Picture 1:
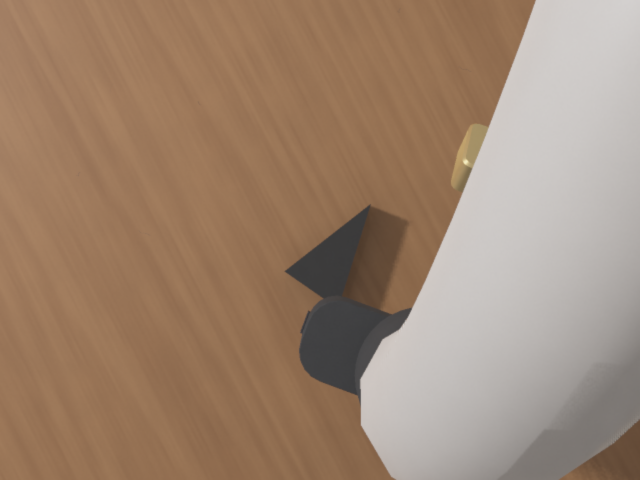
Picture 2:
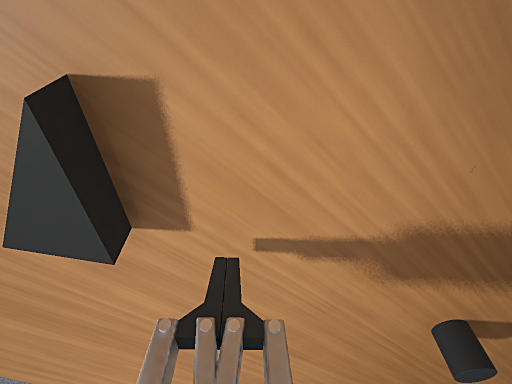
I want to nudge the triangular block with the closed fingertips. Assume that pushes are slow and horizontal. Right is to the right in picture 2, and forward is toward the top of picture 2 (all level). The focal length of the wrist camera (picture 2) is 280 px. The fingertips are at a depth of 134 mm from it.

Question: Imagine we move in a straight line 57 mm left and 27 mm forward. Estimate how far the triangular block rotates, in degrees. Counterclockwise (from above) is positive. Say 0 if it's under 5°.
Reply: -24

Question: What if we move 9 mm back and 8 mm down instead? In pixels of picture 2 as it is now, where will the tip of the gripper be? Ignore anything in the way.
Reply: (229, 261)

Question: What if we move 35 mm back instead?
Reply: (231, 303)
